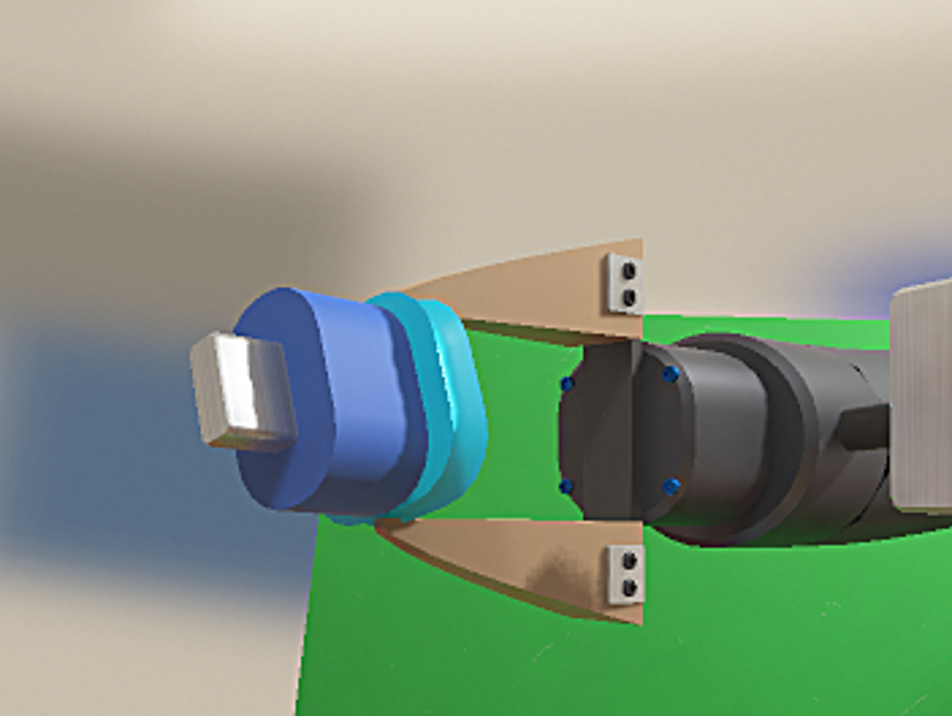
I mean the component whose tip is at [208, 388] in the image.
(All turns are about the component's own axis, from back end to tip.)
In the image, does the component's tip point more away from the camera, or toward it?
Toward
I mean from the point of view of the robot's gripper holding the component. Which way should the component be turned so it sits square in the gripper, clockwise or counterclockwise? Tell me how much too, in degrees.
18.2° counterclockwise
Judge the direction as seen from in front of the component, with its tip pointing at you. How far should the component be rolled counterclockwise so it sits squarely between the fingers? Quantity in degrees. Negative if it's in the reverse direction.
-18.2
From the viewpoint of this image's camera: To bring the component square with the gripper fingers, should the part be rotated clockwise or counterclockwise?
Clockwise
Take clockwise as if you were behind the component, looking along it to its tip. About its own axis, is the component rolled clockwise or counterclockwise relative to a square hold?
Clockwise
